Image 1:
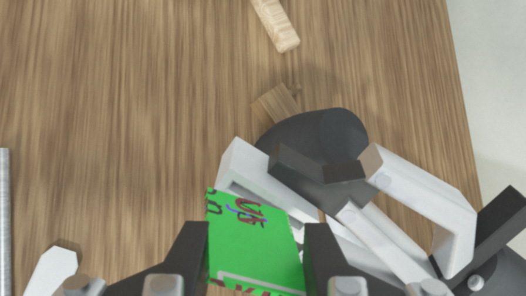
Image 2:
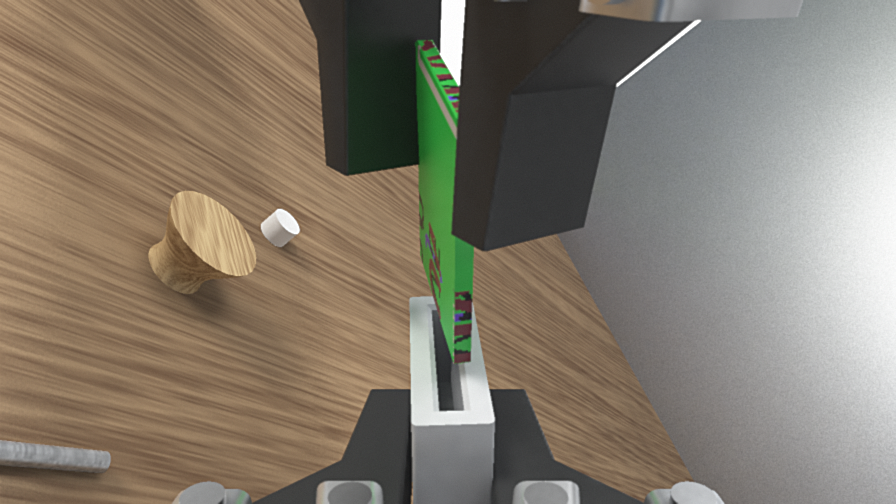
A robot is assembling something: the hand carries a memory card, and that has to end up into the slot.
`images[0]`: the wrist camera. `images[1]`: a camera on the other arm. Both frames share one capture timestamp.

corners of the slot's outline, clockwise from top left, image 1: [232, 182], [305, 225], [299, 232], [227, 189]
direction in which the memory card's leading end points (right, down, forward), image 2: [0.00, 0.83, 0.55]
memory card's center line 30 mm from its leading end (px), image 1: [259, 285]
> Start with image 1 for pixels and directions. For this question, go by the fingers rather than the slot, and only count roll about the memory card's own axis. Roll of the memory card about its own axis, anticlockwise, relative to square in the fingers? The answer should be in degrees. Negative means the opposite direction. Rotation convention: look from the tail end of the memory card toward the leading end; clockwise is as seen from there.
-25
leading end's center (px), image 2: [443, 304]
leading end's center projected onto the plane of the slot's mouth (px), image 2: [443, 325]
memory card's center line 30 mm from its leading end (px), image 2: [442, 90]
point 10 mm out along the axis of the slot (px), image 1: [266, 227]
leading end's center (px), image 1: [246, 202]
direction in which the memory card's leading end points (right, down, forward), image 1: [-0.12, -0.49, 0.86]
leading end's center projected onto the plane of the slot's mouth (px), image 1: [247, 196]
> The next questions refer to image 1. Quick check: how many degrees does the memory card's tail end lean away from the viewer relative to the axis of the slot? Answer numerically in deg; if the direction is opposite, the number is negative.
6
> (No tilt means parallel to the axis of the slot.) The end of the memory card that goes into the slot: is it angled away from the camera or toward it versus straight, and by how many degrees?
Toward the camera, 6°
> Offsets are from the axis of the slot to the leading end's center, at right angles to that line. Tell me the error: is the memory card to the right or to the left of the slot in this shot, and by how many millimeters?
To the left, 5.7 millimeters
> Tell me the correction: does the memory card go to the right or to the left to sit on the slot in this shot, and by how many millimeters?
To the right, 5.7 millimeters
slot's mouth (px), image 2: [446, 350]
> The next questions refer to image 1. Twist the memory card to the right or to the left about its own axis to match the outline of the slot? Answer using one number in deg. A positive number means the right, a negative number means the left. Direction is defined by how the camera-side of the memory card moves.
8
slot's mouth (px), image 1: [267, 207]
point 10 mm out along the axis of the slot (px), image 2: [446, 279]
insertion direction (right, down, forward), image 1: [0.02, -0.40, 0.92]
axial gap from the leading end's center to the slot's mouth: 3.2 mm
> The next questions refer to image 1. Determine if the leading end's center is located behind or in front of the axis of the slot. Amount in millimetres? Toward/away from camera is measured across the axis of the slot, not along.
in front, 3.3 mm
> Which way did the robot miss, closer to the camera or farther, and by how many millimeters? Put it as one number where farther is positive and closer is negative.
-3.3 mm
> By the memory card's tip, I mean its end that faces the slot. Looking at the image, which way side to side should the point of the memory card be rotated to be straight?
Right
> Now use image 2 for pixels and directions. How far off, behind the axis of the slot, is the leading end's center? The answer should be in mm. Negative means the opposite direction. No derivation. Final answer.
6.6
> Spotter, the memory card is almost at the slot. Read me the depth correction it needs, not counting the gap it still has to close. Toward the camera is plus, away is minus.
+6.6 mm
